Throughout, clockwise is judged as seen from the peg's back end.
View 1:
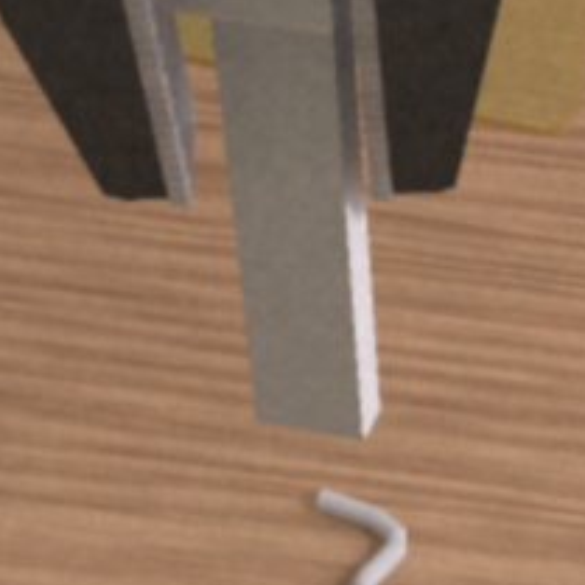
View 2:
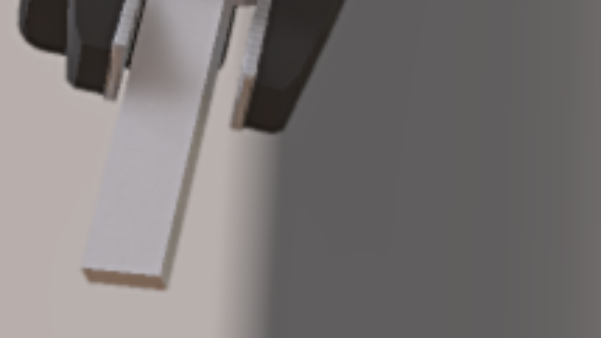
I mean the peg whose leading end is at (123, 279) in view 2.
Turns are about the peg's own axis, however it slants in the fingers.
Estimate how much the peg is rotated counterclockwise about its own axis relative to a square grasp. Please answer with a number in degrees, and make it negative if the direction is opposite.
-17.7
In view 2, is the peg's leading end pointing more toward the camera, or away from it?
Toward
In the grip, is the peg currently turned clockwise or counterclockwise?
Clockwise
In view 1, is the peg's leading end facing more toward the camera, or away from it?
Away
